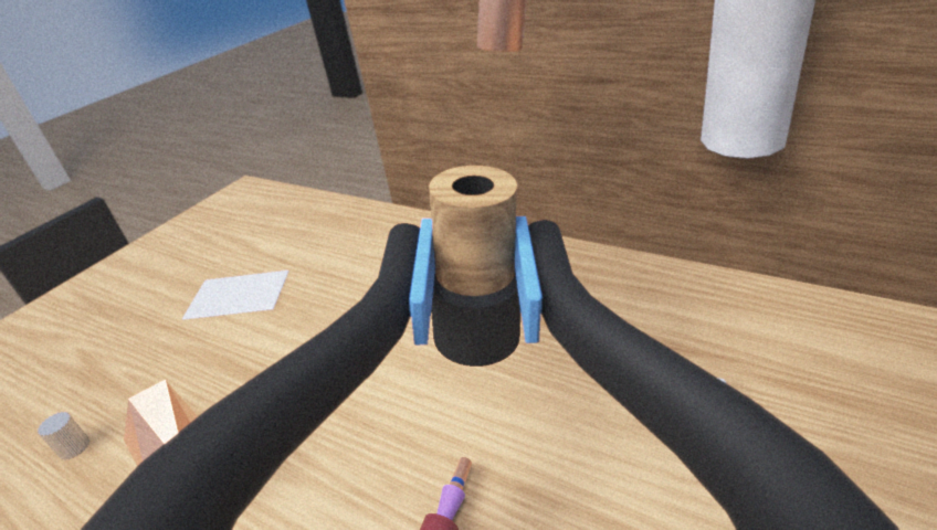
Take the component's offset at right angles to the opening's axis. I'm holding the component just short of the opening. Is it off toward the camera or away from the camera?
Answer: It's off toward the camera.
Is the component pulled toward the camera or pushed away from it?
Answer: pulled
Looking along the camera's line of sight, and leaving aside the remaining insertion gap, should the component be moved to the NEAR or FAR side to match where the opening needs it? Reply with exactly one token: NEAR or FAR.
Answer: FAR
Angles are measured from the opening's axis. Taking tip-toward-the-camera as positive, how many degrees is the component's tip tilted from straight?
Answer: 8 degrees
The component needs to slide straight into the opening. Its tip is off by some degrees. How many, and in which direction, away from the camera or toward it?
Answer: 8 degrees, toward the camera.
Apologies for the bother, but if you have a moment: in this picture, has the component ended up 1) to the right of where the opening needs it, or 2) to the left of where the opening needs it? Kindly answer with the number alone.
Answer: 1
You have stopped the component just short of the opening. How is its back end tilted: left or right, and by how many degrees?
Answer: Right, 4°
